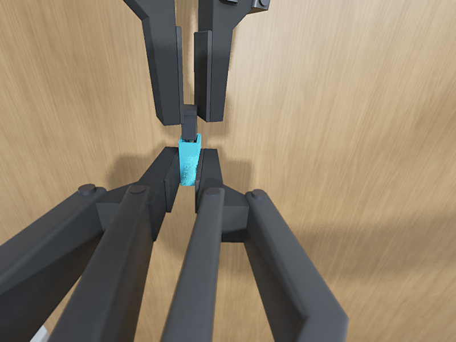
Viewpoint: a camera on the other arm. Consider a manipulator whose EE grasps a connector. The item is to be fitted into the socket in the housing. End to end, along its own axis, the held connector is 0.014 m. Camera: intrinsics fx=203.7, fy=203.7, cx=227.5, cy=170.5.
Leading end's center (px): (190, 136)
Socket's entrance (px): (190, 138)
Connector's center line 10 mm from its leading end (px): (189, 116)
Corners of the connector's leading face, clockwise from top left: (184, 132), (197, 132), (195, 140), (181, 139)
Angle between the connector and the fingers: 0°
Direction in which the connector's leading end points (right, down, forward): [-0.07, 0.87, 0.49]
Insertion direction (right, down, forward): [-0.07, 0.87, 0.49]
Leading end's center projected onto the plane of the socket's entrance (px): (190, 137)
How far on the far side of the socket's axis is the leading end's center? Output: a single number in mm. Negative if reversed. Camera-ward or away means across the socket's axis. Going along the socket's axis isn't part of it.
1.5
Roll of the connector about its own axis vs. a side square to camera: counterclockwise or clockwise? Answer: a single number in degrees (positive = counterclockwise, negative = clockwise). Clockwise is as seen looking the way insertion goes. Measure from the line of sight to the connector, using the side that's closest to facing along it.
-6
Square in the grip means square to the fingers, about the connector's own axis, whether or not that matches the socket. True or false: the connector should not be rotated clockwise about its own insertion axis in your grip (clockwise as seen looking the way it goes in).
True
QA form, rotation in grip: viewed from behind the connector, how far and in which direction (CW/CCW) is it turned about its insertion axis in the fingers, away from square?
25° CW
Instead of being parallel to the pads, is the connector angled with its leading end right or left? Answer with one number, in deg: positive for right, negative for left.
0
